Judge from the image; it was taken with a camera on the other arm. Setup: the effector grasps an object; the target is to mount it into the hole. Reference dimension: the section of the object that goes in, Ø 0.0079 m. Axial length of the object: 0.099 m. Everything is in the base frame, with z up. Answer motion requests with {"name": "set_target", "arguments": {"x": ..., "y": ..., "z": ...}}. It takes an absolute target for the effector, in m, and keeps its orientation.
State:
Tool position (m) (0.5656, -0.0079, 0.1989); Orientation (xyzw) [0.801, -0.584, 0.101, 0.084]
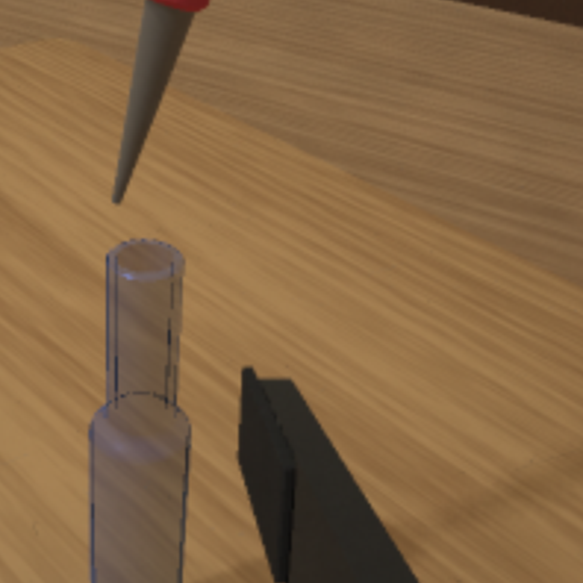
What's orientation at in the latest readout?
[0.801, -0.584, 0.101, 0.084]

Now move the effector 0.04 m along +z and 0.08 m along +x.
{"name": "set_target", "arguments": {"x": 0.6456, "y": -0.0079, "z": 0.2389}}

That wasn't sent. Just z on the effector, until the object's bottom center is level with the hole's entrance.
{"name": "set_target", "arguments": {"x": 0.5656, "y": -0.0079, "z": 0.1873}}
